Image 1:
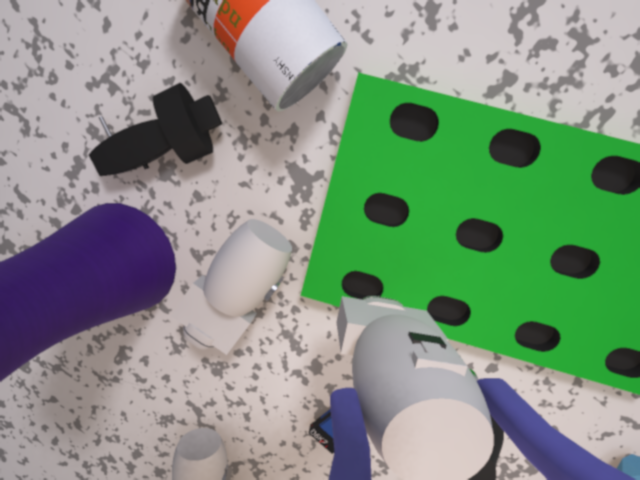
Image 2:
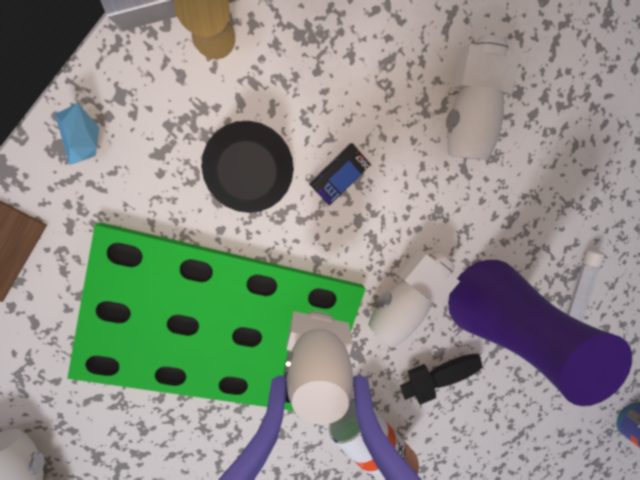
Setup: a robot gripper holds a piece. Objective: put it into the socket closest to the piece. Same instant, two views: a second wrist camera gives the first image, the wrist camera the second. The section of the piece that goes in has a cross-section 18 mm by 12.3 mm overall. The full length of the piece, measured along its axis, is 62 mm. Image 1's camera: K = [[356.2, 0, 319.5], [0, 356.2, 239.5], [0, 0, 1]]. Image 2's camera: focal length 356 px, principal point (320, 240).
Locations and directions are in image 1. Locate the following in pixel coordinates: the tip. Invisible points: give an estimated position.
(378, 309)

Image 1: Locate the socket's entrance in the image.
(362, 286)

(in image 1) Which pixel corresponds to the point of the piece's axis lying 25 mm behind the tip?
(393, 344)

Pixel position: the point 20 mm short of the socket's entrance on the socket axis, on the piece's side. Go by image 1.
(361, 307)

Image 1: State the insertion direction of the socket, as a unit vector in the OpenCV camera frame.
[0.13, -0.27, 0.95]

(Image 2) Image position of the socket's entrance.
(322, 298)

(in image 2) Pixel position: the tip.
(319, 319)

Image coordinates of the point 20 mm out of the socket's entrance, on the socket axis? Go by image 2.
(328, 313)

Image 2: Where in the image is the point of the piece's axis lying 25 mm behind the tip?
(319, 346)

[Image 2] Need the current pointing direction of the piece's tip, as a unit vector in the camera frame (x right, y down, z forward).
[-0.01, -0.29, 0.96]

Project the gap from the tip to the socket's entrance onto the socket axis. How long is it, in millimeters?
24.1 mm

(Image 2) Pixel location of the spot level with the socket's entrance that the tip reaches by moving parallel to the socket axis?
(312, 301)

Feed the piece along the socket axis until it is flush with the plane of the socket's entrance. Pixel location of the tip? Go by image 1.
(376, 283)

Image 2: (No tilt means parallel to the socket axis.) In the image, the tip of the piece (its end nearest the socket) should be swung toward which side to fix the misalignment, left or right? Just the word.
left

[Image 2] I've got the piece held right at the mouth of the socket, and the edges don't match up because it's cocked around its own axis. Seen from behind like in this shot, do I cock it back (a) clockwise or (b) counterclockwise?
a

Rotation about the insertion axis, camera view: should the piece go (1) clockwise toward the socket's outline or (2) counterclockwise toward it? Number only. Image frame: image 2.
1

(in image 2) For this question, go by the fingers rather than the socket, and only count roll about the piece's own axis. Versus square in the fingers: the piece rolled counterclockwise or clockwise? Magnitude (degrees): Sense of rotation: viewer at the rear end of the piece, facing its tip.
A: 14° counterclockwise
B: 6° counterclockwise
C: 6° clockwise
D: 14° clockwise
D

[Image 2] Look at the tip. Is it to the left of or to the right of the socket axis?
left

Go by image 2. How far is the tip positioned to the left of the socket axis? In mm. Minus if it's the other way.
6.1

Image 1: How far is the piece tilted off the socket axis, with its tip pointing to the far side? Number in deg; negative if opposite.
2

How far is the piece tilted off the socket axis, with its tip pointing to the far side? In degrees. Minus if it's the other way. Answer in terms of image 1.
2

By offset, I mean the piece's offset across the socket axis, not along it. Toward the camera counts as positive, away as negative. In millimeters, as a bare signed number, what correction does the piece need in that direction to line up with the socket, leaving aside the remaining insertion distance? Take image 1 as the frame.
-1.2

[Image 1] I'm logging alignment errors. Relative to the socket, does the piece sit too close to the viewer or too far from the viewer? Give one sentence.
It sits too close to the viewer.

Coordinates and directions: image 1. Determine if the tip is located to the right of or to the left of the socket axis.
right

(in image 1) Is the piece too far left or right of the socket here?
right
